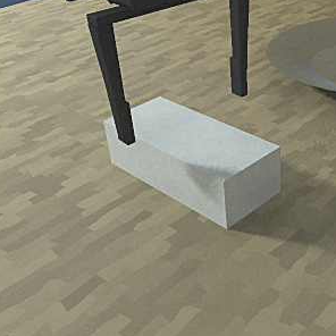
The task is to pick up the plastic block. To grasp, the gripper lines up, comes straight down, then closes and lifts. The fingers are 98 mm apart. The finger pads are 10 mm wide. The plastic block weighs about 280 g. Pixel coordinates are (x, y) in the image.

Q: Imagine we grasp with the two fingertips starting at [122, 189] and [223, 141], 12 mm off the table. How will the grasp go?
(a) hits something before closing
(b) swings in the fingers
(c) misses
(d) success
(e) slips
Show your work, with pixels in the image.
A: Way in: clear.
The fingers overlap it by 28 mm from their tips.
Width at the pads: 59 mm
Once gripped, the pads press on it about 5° from head-on.
Weight: about 280 g
Center of mass: [189, 155], 8 mm horizontally from the middle of where it's gripped
The pads can hold that.
Answer: d
